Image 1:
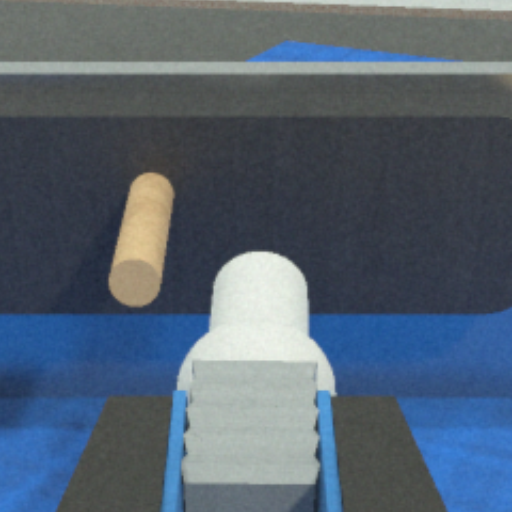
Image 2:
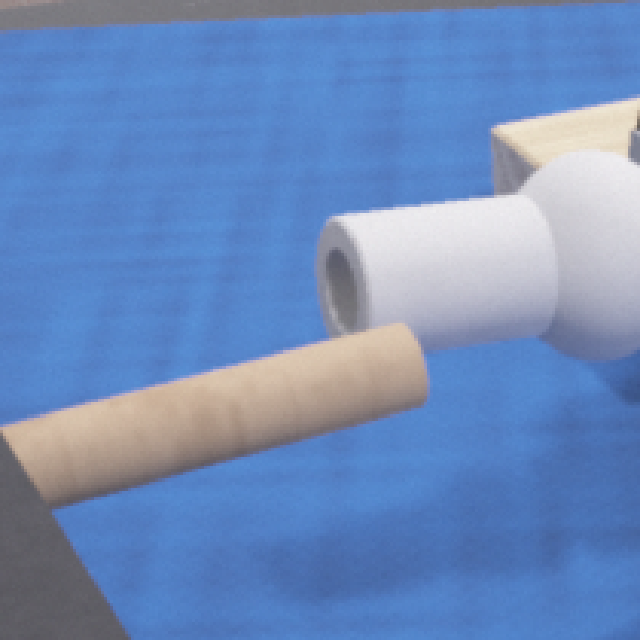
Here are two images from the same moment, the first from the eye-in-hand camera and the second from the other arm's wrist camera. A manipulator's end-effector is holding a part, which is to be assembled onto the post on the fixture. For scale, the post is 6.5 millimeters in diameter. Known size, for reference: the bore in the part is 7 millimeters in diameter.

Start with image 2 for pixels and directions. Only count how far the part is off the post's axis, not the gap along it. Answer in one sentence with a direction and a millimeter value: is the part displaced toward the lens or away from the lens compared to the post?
It is displaced 14.3 mm away from the lens.

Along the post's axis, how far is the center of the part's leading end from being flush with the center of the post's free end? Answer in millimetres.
1.2 mm

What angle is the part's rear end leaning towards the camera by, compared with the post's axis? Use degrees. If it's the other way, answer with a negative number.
-1

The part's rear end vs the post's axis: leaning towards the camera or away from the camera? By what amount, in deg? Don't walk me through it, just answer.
away, 1°

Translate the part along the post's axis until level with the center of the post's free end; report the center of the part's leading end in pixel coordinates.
[326, 294]

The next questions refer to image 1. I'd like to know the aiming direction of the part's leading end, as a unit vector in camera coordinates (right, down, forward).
[0.03, -0.61, 0.79]

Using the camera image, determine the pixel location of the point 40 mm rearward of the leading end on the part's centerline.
[252, 490]

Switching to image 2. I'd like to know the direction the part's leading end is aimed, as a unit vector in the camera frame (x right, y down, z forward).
[-0.90, 0.16, -0.40]

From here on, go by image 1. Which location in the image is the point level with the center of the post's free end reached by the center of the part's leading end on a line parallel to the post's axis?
[260, 288]

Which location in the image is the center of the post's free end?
[134, 282]

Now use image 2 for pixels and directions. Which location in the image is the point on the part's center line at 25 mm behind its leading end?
[616, 253]

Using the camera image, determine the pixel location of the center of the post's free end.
[409, 365]

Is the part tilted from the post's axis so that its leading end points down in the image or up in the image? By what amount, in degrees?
up, 6°

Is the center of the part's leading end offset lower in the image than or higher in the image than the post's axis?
higher

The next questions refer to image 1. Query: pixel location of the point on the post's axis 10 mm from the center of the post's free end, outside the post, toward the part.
[128, 316]

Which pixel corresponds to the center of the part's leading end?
[260, 292]

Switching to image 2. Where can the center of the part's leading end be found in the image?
[341, 291]

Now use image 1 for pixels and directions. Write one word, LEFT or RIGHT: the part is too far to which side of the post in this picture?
RIGHT

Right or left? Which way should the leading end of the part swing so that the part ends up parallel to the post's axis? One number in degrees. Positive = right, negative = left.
-1

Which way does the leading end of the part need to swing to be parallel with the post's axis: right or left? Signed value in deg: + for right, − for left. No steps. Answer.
-1
